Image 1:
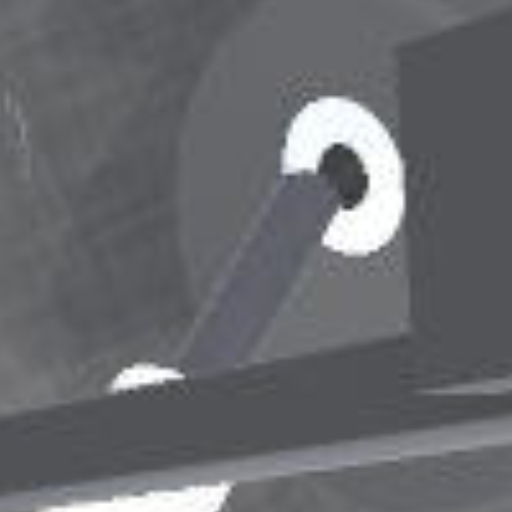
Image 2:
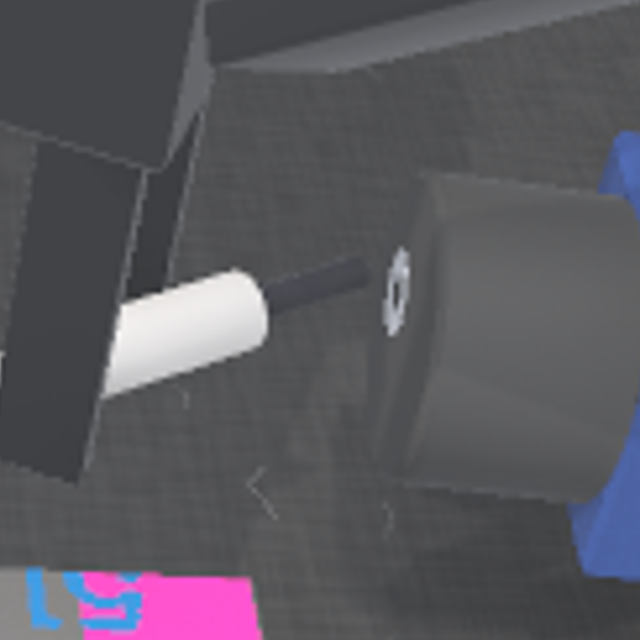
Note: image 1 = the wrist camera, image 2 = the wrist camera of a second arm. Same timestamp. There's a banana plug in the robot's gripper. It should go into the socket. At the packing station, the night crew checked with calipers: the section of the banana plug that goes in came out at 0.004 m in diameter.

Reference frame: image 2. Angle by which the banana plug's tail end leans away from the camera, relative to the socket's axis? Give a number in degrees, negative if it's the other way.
-29

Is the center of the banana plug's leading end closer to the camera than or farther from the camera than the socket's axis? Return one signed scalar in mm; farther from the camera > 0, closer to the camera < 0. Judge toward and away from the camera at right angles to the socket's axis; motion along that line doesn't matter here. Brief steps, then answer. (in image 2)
Image 2: leading end at [362, 270], socket at [397, 292]
Image 1: leading end at [314, 185], socket at [343, 176]
Let g be the gap along the axis, d the offset away from image 2's camera, and s the offset downward in image 2
s ≈ -2.0 mm
In image 2 it looks 4.2 mm out along the axis: 0.98 g + 0.21 d = 4.2
In image 1 it looks -0.1 mm across the axis (down is positive): -0.83 d + 0.55 s = -0.1
Solving: g = 4.5 mm, d = -1.2 mm
Answer: -1.2

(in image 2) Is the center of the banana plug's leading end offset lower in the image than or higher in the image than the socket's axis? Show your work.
Leading end at [362, 270], socket at [397, 292]
Gap along the axis ≈ 4.6 mm
Pushed straight in, it lands at [401, 275]
Its miss has a component of 17.8 px up in the image
Scale that way ≈ 8.67 px/mm
Offset = 17.8 / 8.67 = 2.1 mm
Answer: higher
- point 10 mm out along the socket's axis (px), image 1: [225, 217]
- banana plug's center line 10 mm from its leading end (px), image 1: [243, 310]
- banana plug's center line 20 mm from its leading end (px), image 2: [227, 314]
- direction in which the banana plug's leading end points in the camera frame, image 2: [0.85, -0.24, 0.47]
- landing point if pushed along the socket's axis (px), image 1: [369, 166]
